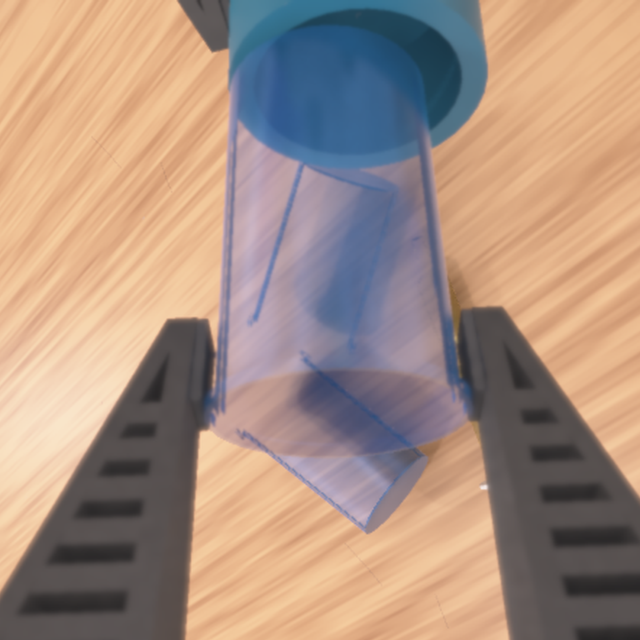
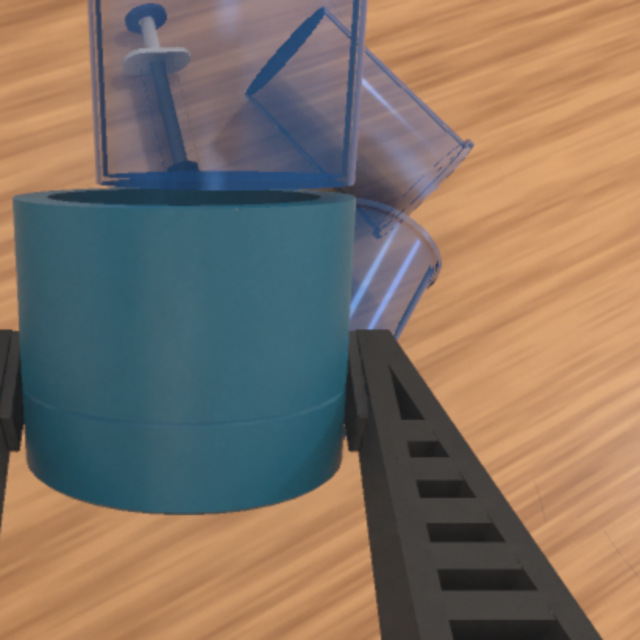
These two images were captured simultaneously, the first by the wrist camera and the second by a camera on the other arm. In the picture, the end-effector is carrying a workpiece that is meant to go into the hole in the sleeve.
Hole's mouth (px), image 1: (357, 90)
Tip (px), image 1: (326, 99)
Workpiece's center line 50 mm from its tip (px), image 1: (335, 348)
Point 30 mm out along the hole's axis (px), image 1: (365, 229)
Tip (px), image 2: (224, 182)
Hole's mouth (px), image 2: (184, 195)
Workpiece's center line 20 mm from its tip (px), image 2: (226, 27)
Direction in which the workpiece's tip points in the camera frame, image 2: [0.00, 0.96, 0.28]
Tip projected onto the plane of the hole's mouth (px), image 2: (224, 196)
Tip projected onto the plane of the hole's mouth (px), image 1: (326, 91)
